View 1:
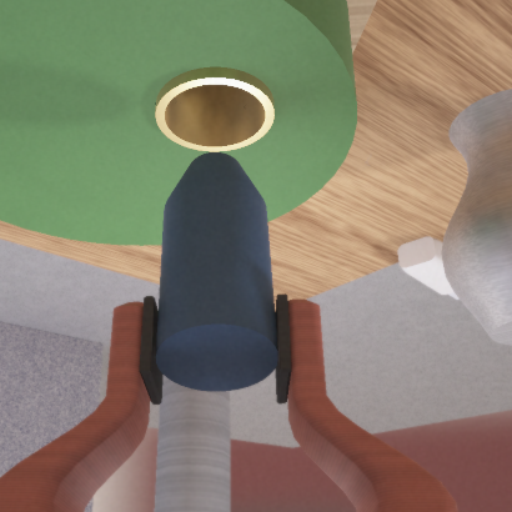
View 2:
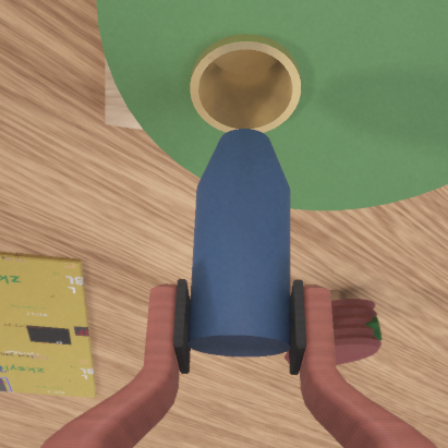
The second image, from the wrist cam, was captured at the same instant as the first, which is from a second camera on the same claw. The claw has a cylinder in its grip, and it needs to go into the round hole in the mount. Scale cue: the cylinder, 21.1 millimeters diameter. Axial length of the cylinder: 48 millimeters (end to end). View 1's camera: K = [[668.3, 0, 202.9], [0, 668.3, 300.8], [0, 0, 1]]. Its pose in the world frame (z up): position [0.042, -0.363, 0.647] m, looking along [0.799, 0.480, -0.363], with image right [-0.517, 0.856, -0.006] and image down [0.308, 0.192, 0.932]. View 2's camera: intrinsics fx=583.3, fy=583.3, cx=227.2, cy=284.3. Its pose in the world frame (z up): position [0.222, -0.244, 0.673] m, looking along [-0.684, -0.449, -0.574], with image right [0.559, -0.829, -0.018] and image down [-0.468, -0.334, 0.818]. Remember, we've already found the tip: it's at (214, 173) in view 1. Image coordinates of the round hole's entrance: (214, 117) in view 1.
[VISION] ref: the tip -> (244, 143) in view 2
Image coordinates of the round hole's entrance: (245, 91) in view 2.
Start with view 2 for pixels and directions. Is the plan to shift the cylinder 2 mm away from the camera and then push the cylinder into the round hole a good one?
Not yet. That move goes the wrong way. Tilt the cylinder's tail end 17 degrees towards the camera, pivoting on its tip. Shift the cylinder 2 mm towards the camera. Then slide it straight in.
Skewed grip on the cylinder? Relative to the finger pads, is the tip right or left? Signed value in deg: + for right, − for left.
1
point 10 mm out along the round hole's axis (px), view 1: (214, 155)
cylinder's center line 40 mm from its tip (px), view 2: (240, 309)
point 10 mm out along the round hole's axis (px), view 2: (245, 118)
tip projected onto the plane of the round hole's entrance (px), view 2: (244, 98)
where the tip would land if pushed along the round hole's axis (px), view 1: (214, 112)
